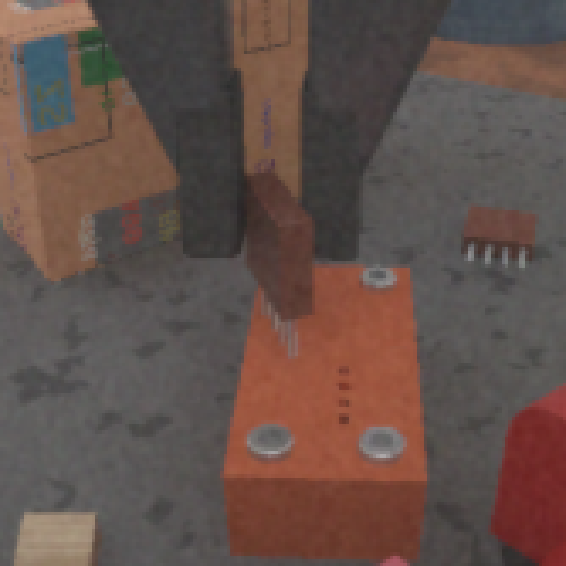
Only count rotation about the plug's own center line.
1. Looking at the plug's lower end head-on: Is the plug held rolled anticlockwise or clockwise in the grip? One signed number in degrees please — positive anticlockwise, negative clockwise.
-24

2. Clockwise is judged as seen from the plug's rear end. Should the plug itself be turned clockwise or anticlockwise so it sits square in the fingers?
Clockwise
